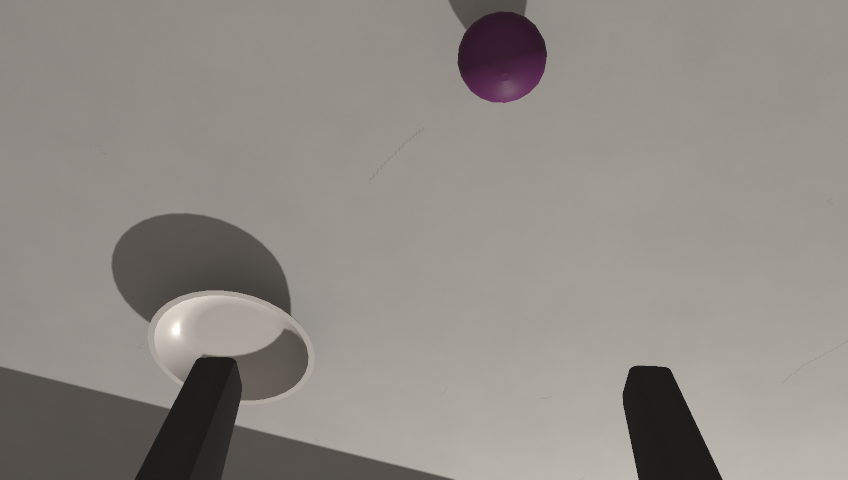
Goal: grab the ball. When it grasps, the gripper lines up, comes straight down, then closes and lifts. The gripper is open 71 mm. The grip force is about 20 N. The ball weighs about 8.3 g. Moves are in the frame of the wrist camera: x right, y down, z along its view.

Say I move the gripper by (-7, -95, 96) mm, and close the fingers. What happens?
A finger hits the ball on the way in.

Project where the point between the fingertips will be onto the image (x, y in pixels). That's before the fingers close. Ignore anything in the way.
(405, 23)

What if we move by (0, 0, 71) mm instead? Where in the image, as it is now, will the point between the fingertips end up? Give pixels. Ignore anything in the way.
(429, 329)

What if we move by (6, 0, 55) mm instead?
(450, 336)

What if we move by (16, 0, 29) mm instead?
(501, 352)

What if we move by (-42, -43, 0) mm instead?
(200, 142)

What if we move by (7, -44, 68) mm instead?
(453, 172)

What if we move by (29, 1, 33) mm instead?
(554, 353)
